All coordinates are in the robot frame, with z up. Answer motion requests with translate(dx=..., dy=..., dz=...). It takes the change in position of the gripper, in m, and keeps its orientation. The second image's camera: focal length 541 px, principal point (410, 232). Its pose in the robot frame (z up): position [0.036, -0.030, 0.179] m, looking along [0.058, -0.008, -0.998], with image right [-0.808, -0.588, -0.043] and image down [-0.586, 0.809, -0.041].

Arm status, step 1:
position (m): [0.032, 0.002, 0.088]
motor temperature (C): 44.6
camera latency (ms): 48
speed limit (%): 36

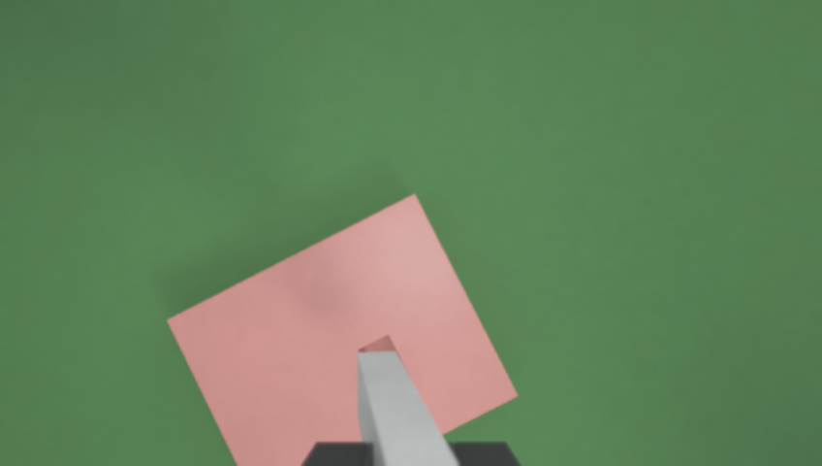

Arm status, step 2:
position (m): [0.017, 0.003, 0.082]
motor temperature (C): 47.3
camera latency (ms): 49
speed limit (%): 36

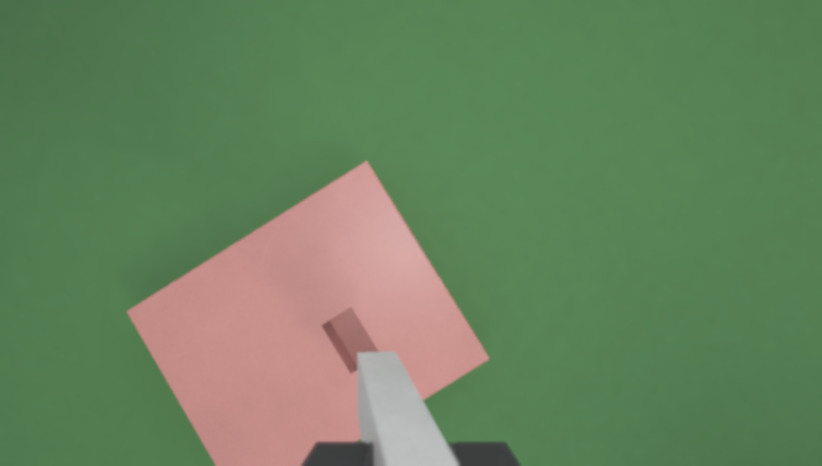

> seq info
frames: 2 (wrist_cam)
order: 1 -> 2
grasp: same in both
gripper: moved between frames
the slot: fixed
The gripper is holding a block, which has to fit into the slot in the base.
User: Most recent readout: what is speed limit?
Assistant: 36%
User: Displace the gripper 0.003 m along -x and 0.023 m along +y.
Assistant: translate(dx=-0.003, dy=0.023, dz=0.000)
